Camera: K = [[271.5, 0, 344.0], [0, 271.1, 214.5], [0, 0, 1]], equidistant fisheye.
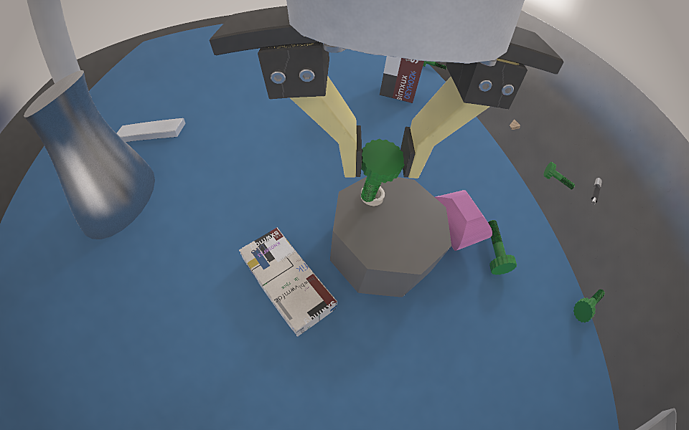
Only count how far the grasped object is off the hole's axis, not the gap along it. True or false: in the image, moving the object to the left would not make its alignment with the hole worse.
False

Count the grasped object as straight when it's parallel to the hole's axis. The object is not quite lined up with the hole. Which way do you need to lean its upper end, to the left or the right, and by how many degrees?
To the left, 4°

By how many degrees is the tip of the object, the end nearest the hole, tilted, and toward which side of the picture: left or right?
4° to the left

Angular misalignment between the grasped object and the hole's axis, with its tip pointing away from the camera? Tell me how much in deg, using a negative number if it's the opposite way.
+14

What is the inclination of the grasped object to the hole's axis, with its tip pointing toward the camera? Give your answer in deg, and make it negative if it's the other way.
-14

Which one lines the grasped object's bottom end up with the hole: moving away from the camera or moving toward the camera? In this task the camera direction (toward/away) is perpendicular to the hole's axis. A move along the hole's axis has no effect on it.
away

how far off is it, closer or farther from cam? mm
closer, 4.9 mm

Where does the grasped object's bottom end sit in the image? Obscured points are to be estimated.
(367, 196)

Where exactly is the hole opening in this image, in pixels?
(373, 192)

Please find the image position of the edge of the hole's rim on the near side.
(371, 198)

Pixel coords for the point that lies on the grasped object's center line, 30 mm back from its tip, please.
(379, 167)

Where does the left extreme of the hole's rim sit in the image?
(365, 190)

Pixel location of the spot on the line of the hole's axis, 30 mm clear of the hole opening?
(383, 151)

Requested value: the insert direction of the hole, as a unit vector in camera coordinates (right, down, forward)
[-0.09, 0.59, 0.80]

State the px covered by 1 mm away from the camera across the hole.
1.3

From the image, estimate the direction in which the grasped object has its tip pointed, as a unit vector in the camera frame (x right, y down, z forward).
[-0.10, 0.37, 0.92]

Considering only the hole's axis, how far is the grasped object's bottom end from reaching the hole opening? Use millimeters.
1.1 mm

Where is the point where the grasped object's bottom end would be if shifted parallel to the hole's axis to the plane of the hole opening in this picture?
(367, 197)

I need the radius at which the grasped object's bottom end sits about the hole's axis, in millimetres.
5.5 mm
